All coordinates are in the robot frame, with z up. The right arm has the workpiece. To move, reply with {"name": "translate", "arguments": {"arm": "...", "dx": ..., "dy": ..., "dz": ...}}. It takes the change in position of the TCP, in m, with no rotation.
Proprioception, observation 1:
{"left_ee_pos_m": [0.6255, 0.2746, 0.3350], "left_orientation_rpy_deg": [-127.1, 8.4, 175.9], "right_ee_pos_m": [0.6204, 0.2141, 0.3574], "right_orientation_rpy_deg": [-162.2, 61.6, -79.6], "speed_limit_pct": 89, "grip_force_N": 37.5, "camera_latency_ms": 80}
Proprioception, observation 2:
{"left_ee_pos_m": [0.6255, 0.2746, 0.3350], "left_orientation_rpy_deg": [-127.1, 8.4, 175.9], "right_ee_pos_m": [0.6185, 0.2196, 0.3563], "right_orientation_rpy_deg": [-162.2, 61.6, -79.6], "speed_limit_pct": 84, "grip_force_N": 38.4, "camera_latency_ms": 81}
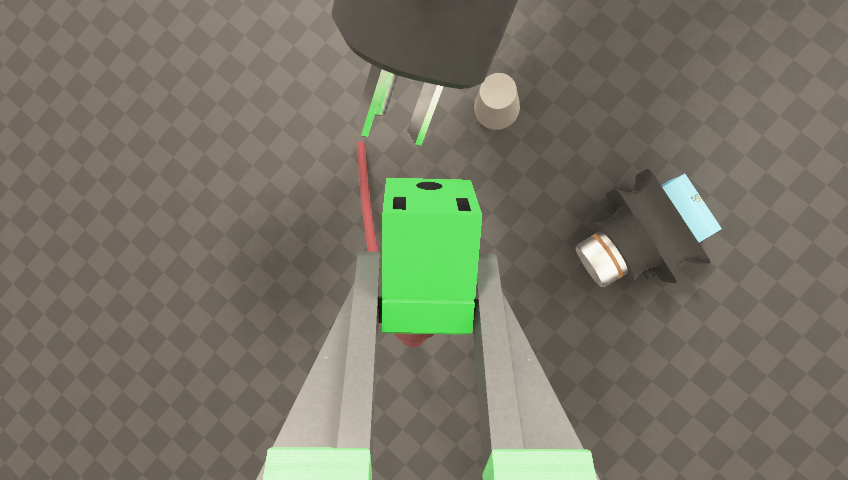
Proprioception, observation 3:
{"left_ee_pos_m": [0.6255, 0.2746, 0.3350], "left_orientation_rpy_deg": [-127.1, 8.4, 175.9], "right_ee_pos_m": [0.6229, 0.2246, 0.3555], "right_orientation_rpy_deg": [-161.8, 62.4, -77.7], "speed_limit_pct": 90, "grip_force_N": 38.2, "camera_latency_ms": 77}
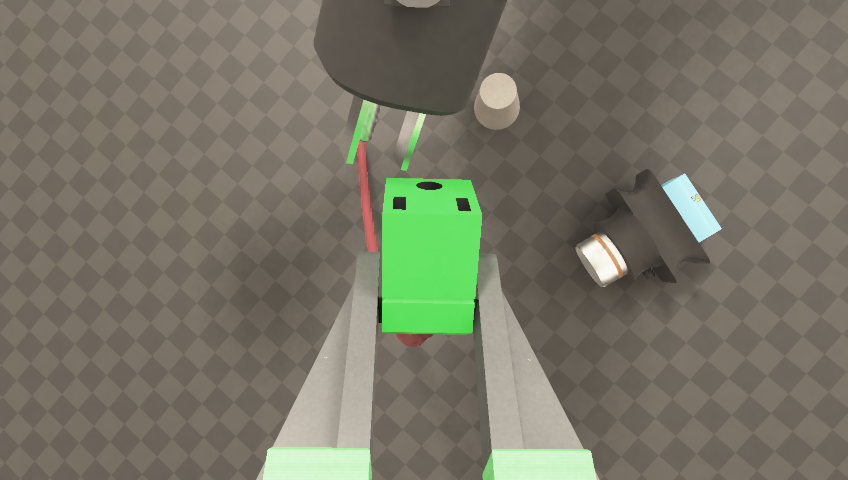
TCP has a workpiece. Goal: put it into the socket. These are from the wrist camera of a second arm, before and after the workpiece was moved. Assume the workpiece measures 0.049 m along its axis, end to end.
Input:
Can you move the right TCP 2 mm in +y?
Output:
{"name": "translate", "arguments": {"arm": "right", "dx": 0.0000, "dy": 0.0020, "dz": 0.0000}}
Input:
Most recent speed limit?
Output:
90%
